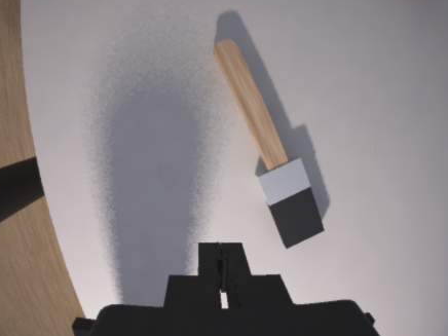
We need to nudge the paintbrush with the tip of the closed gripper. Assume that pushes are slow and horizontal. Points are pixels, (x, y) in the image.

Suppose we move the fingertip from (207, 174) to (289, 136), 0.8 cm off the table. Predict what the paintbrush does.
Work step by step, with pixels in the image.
In the image, it goes mostly right.
The center of mass is at (275, 162).
The push's line passes above the center of mass.
Pushing right, above the center of mass, turns it clockwise.
Answer: It slides, and turns clockwise by about 25° (seen from above).
